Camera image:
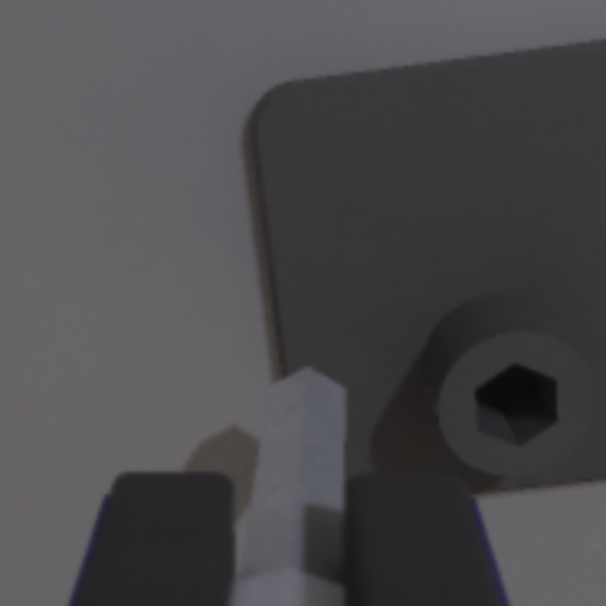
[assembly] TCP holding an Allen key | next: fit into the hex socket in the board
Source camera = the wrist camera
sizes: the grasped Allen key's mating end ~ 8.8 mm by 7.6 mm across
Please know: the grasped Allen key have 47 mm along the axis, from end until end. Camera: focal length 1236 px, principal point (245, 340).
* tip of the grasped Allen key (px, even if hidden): (307, 404)
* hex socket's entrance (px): (516, 405)
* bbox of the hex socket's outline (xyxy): [475, 364, 557, 445]
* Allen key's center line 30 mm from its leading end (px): (294, 562)
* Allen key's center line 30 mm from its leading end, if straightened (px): (328, 559)
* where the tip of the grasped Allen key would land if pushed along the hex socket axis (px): (306, 403)
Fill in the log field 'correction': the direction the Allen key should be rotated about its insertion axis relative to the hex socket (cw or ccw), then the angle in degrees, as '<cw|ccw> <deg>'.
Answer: ccw 7
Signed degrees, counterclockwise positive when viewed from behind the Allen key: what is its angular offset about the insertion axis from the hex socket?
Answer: -7
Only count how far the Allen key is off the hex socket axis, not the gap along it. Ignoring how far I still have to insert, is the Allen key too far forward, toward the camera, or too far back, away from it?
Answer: It's too far forward.
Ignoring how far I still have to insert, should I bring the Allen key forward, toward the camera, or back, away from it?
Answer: I should bring it back.
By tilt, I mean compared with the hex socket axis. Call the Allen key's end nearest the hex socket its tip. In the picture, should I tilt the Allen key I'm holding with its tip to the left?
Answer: Yes
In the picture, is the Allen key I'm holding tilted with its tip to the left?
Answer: No
